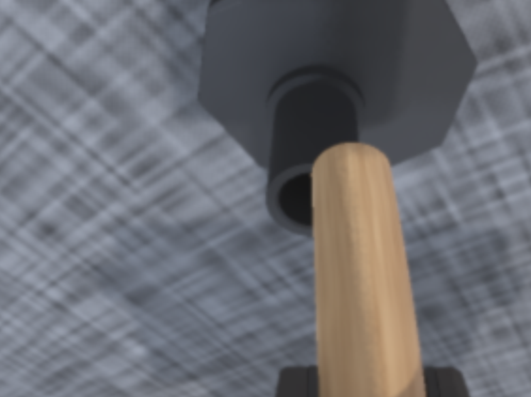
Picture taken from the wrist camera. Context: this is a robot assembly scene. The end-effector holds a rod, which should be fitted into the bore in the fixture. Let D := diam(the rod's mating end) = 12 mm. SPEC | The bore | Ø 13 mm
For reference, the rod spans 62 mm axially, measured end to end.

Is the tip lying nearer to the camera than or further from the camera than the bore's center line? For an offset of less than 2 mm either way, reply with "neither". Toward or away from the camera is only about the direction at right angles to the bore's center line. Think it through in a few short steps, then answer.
Tip at x=351, y=174, bore at x=314, y=202
Gap along the axis ≈ 9.1 mm
Pushed straight in, it lands at x=349, y=141
Its miss has a component of 60.6 px nearer to the camera
Scale that way ≈ 4.52 px/mm
Offset = 60.6 / 4.52 = 13.4 mm
So: nearer
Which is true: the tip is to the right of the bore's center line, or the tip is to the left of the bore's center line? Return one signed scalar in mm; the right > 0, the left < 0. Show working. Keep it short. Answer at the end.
Tip at x=351, y=174, bore at x=314, y=202
Gap along the axis ≈ 9.1 mm
Pushed straight in, it lands at x=349, y=141
Its miss has a component of 36.1 px to the right
Scale that way ≈ 5.86 px/mm
Offset = 36.1 / 5.86 = 6.2 mm
So: 6.2
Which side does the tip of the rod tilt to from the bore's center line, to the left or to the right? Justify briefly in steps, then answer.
Tip at x=351, y=174
30 mm back along its center line: x=366, y=331
If it were straight, that would be at x=359, y=328
The difference has a component of 7.3 px to the right
At about 8.34 px/mm, that's 7.3 / 8.34 = 0.9 mm
Its tail end leans asin(0.9 / 30) = 2° that way, so its tip points to the left
So: left
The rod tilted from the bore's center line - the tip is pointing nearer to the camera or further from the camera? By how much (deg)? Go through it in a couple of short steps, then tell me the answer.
If it were straight, the rod would be seen about 38° from end-on
It's seen about 39° from end-on
Its tail end leans 39 - 38 = 1° further from the camera, so its tip points nearer to the camera
So: 1° nearer
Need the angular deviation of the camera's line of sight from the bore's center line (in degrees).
40
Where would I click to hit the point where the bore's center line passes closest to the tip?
x=314, y=236
